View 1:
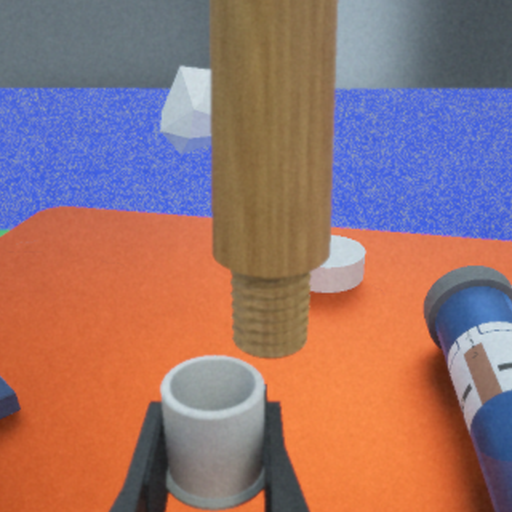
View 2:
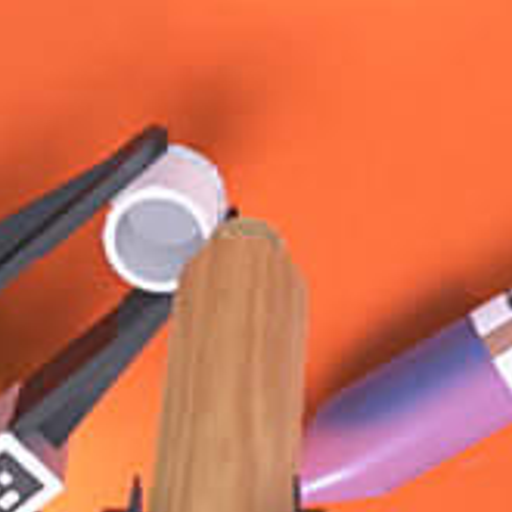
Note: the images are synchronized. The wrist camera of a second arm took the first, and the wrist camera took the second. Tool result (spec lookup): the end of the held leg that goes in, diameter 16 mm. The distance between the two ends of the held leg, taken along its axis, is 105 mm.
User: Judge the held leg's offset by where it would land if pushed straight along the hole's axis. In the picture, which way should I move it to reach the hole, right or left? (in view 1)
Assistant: left
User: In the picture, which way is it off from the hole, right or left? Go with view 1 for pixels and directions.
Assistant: right
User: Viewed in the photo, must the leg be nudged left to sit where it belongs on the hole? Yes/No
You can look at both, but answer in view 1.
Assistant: Yes
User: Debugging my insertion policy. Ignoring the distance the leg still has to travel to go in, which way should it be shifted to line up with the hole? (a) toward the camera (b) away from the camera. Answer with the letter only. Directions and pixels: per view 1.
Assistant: a
